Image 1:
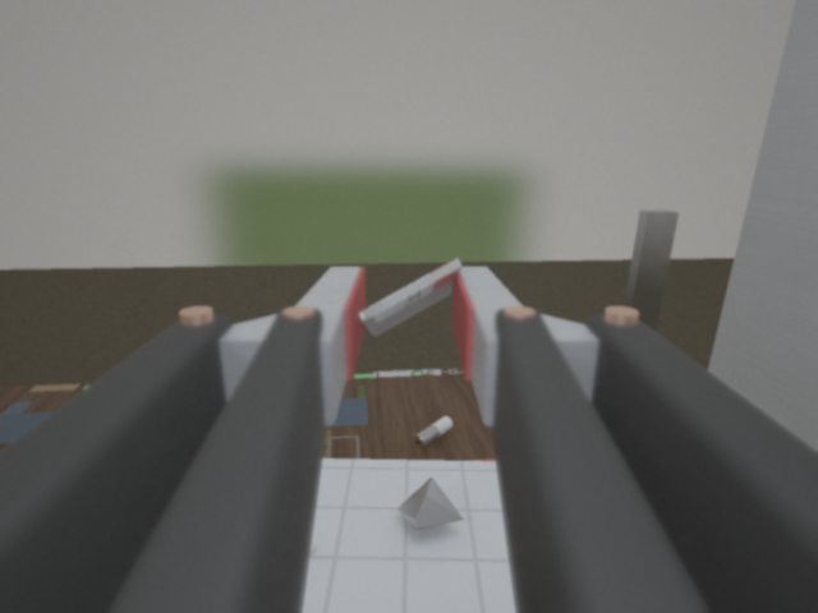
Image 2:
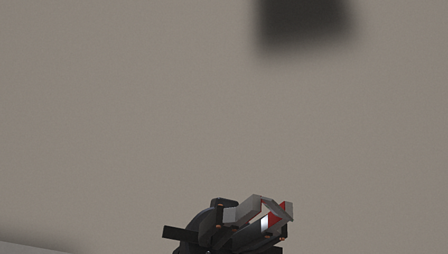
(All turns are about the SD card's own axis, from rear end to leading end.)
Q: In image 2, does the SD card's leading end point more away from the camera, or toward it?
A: Toward

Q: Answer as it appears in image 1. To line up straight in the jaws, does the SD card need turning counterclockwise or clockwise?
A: Clockwise
